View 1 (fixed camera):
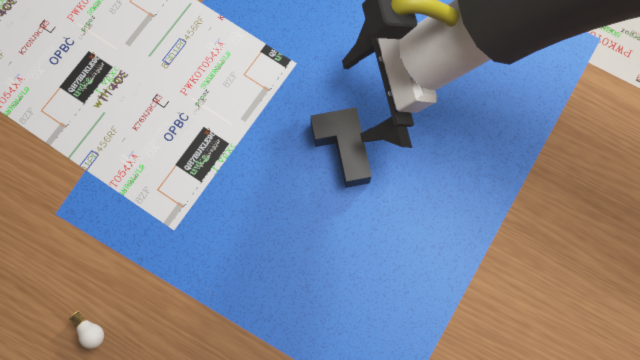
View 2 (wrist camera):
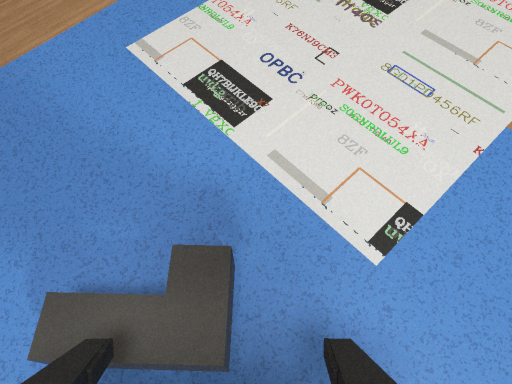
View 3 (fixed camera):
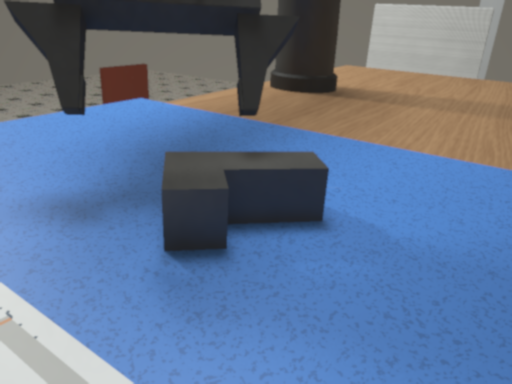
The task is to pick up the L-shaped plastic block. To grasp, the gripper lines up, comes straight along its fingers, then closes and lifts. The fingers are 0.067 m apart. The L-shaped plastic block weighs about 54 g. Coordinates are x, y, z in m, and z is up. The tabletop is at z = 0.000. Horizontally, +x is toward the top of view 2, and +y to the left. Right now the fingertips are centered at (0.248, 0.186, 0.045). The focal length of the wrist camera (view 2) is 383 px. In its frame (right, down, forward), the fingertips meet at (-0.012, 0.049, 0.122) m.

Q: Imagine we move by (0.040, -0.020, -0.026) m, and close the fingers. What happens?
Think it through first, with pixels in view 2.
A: Open fingertips: (197, 255) and (353, 255)
Their height above the table: 0.019 m
Way in: a finger hits the L-shaped plastic block at (192, 272).
Answer: A finger hits the L-shaped plastic block on the way in.
